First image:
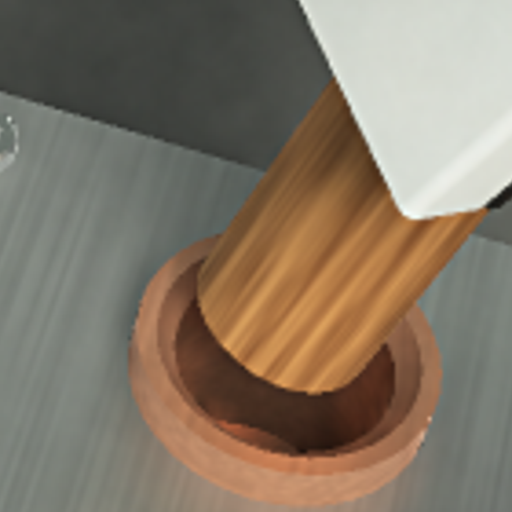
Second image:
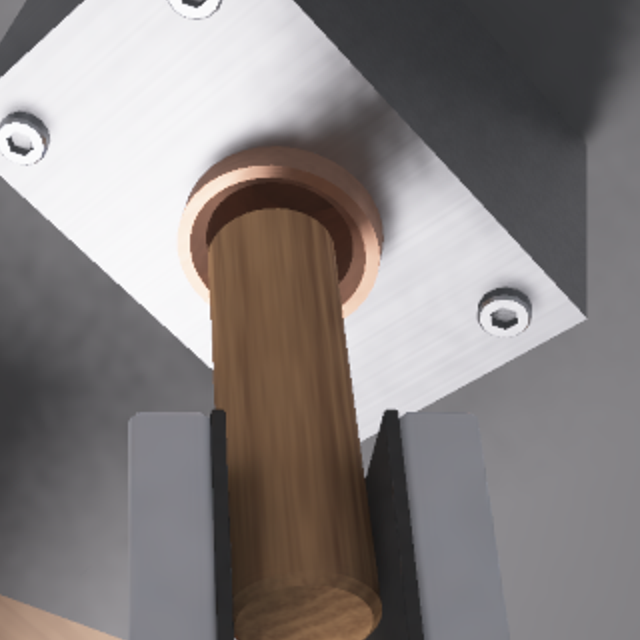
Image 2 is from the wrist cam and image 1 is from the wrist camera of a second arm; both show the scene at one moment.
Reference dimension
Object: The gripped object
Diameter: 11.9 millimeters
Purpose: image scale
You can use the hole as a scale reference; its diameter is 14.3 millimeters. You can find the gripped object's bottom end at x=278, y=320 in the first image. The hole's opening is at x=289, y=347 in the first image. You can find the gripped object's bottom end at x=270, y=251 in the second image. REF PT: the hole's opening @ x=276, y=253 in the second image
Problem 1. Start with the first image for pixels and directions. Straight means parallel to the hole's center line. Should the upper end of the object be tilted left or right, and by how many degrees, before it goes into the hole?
Left, 13 degrees
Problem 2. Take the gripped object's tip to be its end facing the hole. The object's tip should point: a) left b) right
b
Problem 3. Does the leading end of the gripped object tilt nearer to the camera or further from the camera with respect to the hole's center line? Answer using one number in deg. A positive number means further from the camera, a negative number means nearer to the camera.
-5
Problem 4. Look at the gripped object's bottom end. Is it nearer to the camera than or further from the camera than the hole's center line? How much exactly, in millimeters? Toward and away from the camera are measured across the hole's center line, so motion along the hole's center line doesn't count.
Further, 1 mm
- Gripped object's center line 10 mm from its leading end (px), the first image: x=350, y=223
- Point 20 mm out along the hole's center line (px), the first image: x=360, y=134
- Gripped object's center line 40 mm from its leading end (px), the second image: x=302, y=609
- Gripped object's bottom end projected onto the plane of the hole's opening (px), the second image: x=272, y=242
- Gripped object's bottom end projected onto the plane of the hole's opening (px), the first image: x=273, y=334
